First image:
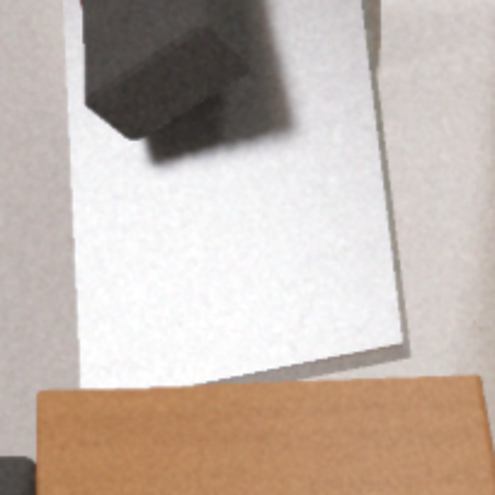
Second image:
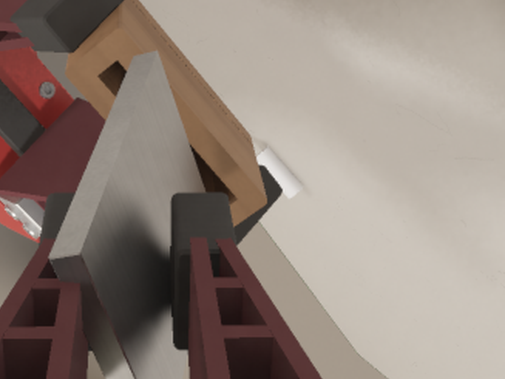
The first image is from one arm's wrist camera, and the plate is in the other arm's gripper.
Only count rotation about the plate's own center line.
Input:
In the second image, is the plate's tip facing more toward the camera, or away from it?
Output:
away

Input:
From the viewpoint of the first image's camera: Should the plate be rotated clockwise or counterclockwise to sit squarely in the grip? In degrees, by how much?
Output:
counterclockwise, 19°
